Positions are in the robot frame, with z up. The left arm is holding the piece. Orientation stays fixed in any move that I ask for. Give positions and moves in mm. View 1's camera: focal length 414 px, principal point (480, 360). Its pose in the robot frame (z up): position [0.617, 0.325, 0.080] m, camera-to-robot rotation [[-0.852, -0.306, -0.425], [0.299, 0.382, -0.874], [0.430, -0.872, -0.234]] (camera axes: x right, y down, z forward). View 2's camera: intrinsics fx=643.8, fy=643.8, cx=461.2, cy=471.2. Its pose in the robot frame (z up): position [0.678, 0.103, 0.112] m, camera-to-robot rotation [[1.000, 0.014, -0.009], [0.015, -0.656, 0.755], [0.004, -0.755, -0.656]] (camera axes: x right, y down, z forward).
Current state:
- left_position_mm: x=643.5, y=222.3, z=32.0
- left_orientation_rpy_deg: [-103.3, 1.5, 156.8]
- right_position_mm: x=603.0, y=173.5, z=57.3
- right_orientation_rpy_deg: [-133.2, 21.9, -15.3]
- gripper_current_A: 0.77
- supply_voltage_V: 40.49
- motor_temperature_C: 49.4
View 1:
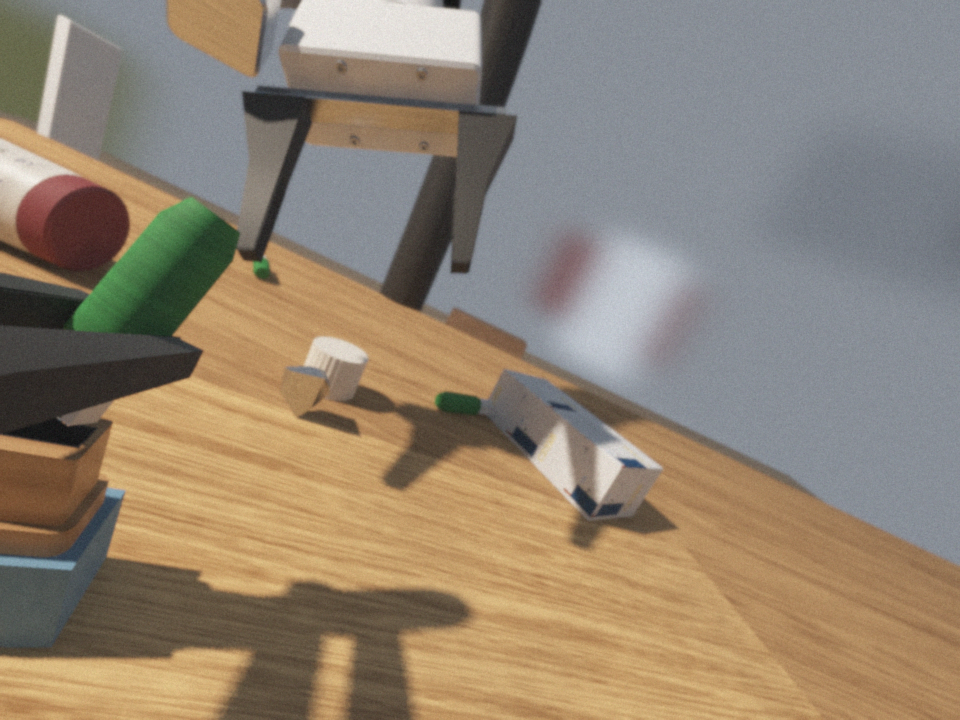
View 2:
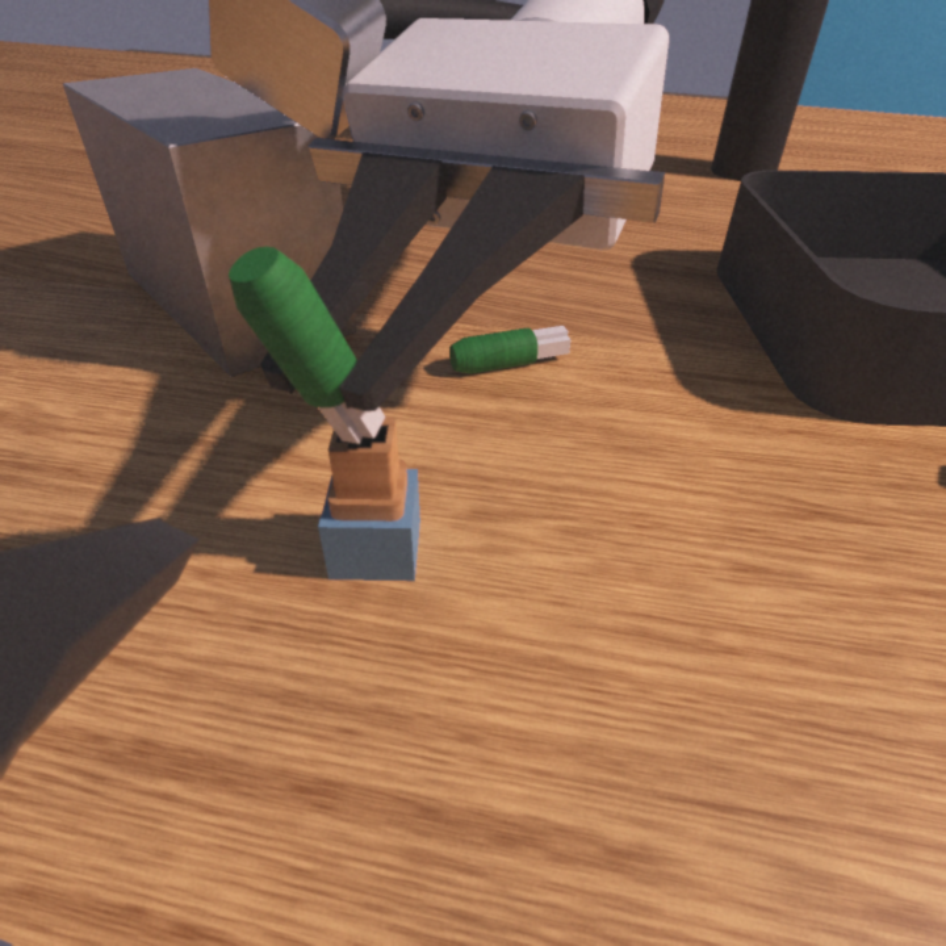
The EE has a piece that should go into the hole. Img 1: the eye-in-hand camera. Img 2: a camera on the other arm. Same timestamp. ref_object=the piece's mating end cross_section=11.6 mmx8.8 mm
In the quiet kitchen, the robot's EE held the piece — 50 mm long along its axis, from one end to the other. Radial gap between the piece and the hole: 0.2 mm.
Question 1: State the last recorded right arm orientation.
[-133.2, 21.9, -15.3]
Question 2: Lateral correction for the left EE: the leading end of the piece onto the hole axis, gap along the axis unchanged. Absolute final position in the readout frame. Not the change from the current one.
x=643.4, y=224.2, z=32.0
